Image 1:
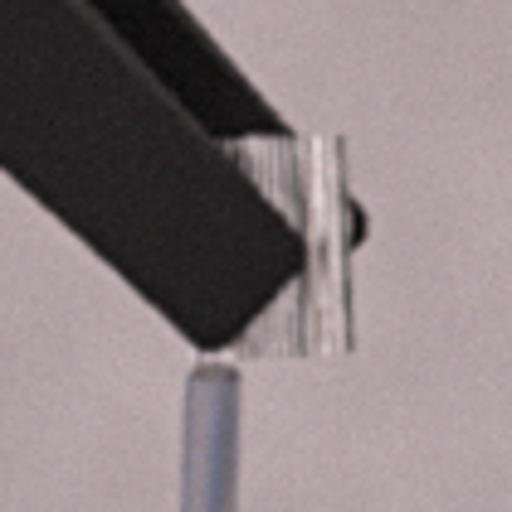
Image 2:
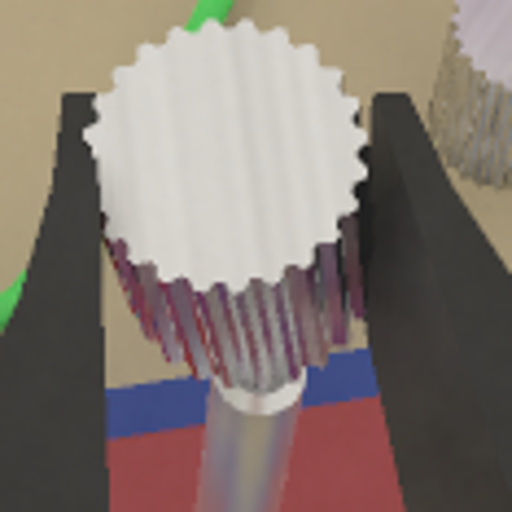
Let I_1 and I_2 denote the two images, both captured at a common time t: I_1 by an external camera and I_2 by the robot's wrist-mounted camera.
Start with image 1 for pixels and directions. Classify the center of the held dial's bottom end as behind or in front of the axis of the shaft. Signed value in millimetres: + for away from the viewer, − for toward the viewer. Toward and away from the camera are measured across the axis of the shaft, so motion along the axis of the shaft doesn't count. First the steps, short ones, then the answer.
Image 1: lower end at (275,355), shaft at (215,366)
Image 2: lower end at (249,265), shaft at (260,364)
Let g be the gap along the axis, d the offset away from image 1's camera, and s the offset to the right in image 1
s ≈ 5.8 mm
In image 1 it looks 1.4 mm out along the axis: 0.98 g + 0.2 d = 1.4
In image 2 it looks -1.6 mm across the axis (right is positive): -0.87 d - 0.49 s = -1.6
Solving: g = 1.7 mm, d = -1.4 mm
=> -1.4
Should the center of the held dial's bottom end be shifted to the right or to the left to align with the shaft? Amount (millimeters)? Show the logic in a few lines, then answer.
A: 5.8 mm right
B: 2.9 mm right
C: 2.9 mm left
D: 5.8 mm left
Lower end at (275,355), shaft at (215,366)
Gap along the axis ≈ 1.7 mm
Pushed straight on, it lands at (274,372)
Its miss has a component of 59.5 px to the right
Scale that way ≈ 10.24 px/mm
Offset = 59.5 / 10.24 = 5.8 mm
=> D
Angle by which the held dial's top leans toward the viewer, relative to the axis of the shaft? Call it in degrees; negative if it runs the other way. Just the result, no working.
-10
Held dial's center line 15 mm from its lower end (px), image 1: (267,204)
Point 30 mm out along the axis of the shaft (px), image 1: (227,68)
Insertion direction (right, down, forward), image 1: [-0.08, 0.96, 0.25]
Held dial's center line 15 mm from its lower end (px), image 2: (232,190)
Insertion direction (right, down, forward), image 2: [0.00, 0.50, 0.87]
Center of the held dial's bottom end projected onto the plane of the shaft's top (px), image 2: (248,276)
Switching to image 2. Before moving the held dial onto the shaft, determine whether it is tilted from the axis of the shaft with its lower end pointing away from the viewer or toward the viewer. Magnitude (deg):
Away, 9 degrees
